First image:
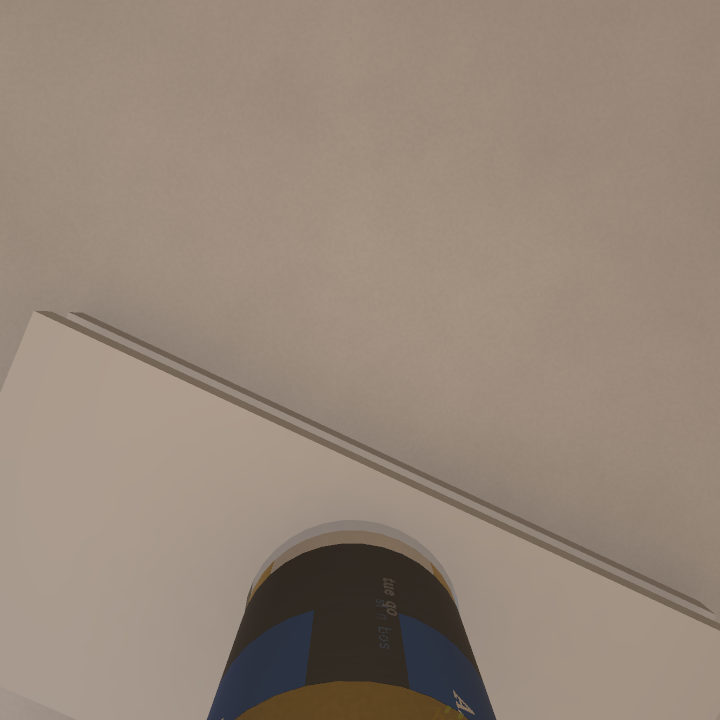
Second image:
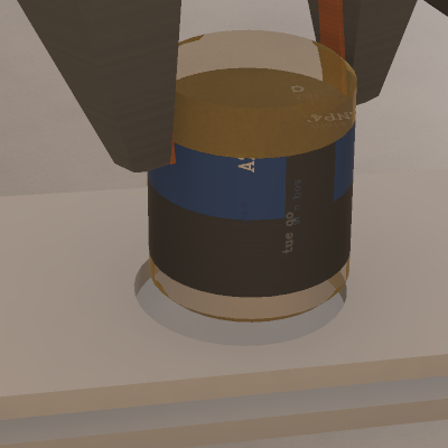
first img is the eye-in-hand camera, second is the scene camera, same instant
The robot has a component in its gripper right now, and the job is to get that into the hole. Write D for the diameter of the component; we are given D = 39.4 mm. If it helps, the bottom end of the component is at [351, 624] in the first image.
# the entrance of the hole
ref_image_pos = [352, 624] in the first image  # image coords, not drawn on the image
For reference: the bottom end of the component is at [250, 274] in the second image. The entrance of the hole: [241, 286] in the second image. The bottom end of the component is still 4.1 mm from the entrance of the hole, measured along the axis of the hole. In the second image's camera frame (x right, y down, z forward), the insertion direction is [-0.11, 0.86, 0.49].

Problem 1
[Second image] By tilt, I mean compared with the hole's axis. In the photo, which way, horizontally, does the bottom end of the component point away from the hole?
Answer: Right
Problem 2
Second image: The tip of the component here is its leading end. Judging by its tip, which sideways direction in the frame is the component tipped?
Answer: Right
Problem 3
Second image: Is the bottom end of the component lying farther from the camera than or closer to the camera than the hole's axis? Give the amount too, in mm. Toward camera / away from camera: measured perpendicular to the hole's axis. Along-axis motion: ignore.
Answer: Closer, 2.0 mm
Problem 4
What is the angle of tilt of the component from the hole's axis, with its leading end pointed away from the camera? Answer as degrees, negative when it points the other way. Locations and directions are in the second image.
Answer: -1
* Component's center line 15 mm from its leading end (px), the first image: [351, 688]
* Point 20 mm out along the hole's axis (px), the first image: [351, 705]
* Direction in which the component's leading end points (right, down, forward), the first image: [0.00, -0.13, 0.99]
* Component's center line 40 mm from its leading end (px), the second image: [252, 93]
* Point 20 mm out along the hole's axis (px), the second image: [245, 200]
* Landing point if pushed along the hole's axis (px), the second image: [249, 292]
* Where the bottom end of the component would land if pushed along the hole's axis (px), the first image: [351, 611]
